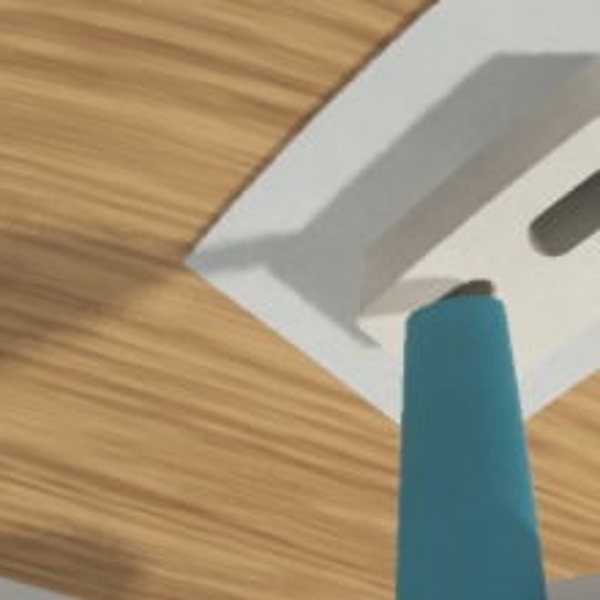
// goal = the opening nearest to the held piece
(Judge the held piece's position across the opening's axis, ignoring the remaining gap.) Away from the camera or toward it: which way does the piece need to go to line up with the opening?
away
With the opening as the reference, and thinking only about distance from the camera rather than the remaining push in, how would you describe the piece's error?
Closer to the camera than the target
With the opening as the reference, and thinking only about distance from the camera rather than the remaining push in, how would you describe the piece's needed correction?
Further from the camera
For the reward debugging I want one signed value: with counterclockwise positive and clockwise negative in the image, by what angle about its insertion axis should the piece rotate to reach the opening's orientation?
31.4°
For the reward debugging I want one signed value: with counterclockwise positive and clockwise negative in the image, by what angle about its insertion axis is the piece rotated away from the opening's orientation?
-31.4°
